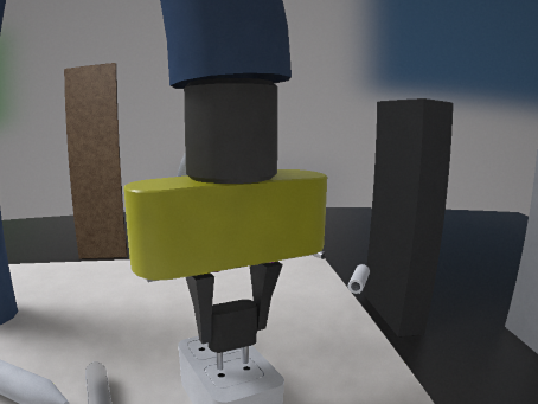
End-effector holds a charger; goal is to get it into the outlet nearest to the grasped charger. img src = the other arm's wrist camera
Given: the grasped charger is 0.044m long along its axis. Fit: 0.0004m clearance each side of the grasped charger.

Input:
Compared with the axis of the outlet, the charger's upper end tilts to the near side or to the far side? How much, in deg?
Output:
2° to the far side

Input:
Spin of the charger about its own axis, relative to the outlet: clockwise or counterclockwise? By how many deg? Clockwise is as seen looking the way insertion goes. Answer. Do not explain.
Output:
0°

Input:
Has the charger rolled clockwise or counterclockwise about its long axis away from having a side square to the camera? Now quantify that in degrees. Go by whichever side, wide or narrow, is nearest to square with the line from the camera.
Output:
24° counterclockwise

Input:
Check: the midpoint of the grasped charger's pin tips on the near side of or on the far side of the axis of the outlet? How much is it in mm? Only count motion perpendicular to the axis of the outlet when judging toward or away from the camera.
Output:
1.6 mm to the far side
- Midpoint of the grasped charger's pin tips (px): (233, 365)
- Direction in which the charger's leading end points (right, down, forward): [0.01, 0.95, 0.32]
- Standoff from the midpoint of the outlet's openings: 3.9 mm
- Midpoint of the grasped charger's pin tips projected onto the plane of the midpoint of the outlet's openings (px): (233, 370)
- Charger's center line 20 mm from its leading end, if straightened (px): (232, 340)
